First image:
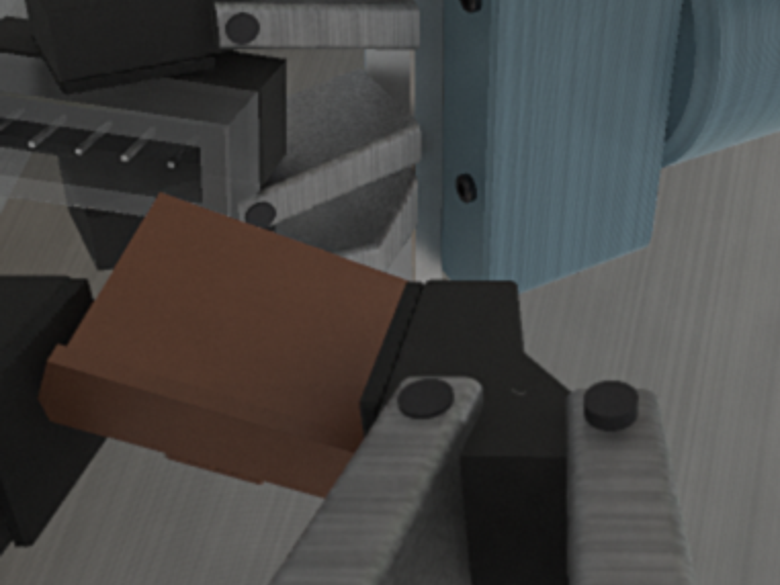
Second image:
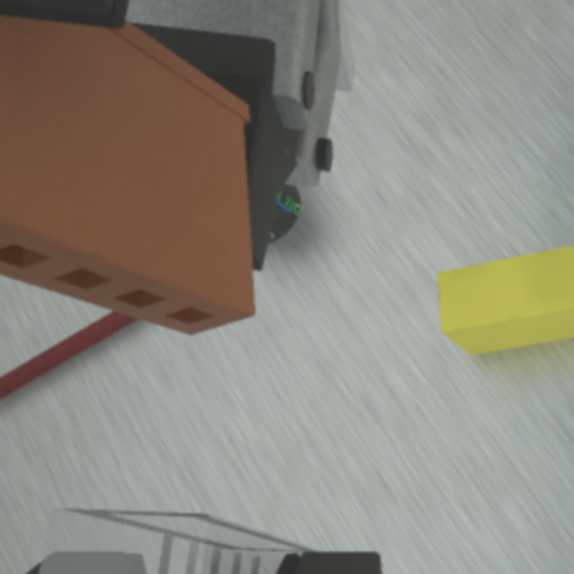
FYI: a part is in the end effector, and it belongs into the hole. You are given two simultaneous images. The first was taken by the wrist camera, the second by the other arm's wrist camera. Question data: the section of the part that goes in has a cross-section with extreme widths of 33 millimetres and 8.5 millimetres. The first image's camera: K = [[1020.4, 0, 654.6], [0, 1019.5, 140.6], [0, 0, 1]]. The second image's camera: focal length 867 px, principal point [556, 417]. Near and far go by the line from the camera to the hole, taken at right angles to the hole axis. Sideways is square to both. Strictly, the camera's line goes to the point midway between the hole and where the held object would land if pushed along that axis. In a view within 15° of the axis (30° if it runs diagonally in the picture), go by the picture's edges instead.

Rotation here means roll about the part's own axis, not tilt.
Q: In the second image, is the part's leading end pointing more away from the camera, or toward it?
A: Toward

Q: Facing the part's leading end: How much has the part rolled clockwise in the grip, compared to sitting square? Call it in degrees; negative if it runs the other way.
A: -27.4

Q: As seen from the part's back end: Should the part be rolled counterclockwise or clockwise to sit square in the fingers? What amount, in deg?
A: 27.4 deg counterclockwise
